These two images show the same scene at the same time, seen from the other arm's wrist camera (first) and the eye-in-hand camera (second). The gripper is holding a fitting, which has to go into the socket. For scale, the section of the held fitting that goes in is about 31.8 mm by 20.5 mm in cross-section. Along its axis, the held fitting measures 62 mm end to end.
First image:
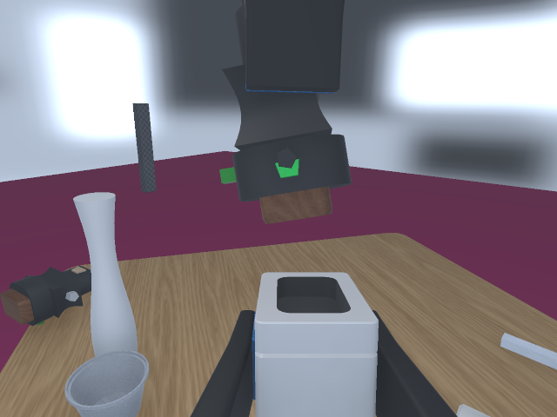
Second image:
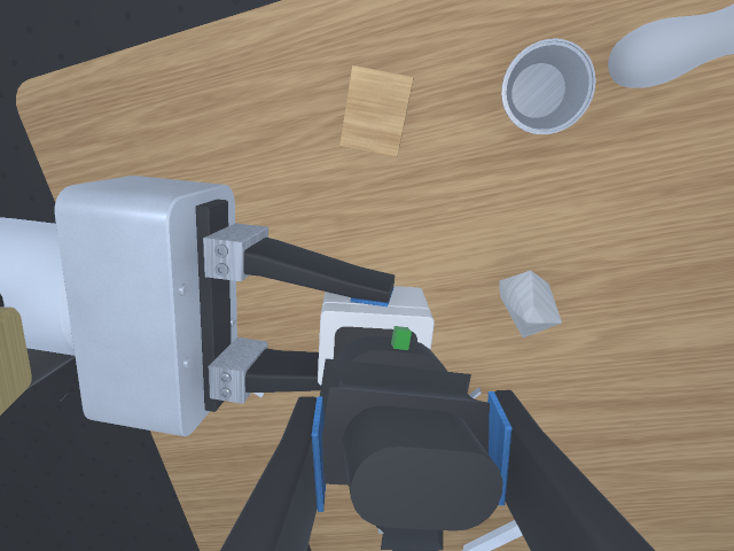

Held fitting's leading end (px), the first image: (300, 216)
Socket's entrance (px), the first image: (309, 292)
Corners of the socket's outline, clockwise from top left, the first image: (277, 276), (334, 276), (353, 313), (276, 313)
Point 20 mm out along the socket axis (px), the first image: (310, 233)
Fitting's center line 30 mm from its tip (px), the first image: (285, 126)
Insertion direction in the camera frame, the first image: [0.00, 0.99, 0.12]
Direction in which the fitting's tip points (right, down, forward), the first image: [0.16, 0.99, 0.01]
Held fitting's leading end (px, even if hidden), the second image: (380, 378)
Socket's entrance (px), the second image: (374, 352)
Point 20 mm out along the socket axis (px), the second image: (376, 379)
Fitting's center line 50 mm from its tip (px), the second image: (415, 458)
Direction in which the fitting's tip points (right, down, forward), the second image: [-0.14, -0.17, 0.98]
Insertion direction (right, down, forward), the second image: [-0.02, -0.32, 0.95]
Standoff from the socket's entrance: 25.2 mm
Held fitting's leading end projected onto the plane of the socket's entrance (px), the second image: (377, 345)
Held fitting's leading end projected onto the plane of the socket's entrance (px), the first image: (299, 291)

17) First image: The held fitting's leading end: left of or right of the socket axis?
Left

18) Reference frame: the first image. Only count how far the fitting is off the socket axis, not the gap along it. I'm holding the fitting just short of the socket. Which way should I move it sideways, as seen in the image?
Right.

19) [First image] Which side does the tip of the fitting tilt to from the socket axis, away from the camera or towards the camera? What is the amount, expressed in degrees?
Towards, 5.6°

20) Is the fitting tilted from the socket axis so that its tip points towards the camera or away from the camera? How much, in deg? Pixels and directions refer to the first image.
Towards, 5.6°

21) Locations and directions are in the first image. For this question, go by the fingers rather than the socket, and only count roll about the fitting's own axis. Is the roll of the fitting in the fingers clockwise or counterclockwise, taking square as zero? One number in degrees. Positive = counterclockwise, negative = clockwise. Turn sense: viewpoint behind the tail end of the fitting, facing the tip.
-11.0

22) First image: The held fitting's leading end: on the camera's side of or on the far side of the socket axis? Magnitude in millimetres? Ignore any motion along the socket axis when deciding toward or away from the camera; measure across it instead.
Far side, 0.7 mm

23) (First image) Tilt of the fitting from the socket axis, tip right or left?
Right

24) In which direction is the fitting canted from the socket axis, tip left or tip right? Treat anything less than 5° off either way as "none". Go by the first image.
Right

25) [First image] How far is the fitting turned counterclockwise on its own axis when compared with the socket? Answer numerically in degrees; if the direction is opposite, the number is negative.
-5.8

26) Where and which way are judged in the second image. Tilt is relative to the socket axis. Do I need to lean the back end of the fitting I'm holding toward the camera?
No.

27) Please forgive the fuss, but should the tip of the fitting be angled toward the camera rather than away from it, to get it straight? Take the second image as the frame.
Yes
